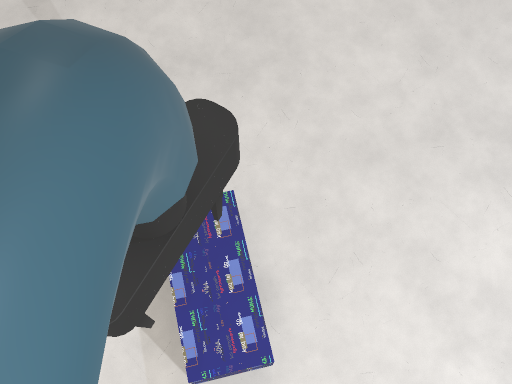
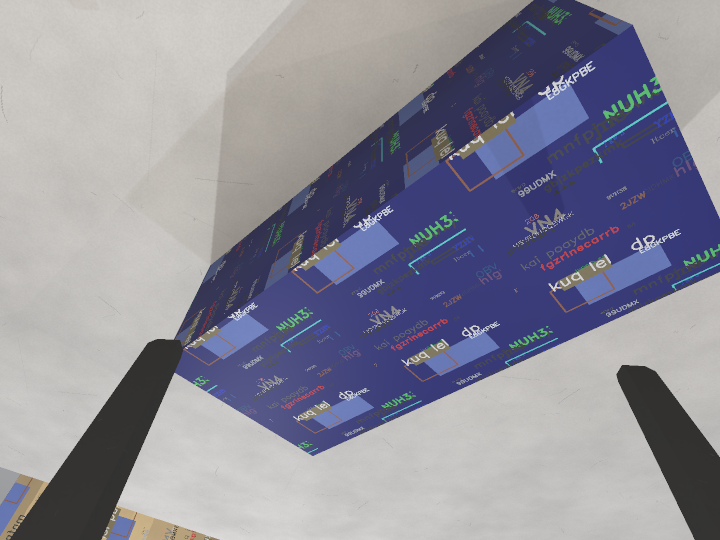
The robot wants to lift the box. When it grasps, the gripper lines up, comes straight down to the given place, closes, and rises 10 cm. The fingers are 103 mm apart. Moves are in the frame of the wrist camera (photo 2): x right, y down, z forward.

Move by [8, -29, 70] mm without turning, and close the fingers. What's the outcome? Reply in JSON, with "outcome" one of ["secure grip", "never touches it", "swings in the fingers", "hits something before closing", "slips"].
{"outcome": "hits something before closing"}
